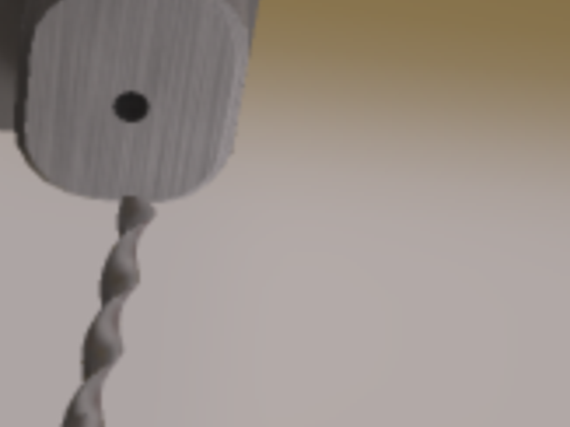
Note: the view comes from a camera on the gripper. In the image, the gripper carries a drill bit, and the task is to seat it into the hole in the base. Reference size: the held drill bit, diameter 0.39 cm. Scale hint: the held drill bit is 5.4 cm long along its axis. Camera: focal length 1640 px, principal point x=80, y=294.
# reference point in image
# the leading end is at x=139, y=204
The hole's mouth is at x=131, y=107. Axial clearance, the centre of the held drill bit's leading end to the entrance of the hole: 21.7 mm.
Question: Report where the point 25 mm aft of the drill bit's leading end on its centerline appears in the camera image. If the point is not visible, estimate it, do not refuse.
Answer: x=93, y=387
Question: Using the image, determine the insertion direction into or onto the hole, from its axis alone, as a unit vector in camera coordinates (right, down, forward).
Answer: [0.06, -0.65, 0.76]
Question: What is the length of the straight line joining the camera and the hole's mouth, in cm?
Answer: 18.6 cm
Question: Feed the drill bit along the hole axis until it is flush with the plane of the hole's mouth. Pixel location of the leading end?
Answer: x=145, y=85
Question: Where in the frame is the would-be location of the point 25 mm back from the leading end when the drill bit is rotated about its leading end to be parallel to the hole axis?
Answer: x=129, y=374
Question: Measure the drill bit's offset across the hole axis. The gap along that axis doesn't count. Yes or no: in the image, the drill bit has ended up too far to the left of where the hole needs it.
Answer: No
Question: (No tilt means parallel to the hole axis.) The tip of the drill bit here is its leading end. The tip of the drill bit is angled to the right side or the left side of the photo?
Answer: It is angled to the right side.
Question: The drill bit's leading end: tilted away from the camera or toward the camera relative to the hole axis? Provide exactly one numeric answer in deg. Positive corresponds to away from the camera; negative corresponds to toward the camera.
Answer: -5
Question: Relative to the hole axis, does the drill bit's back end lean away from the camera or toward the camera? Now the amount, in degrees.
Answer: Away, 5°
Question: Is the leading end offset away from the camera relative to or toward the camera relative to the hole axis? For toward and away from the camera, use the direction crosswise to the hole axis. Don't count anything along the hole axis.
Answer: Toward
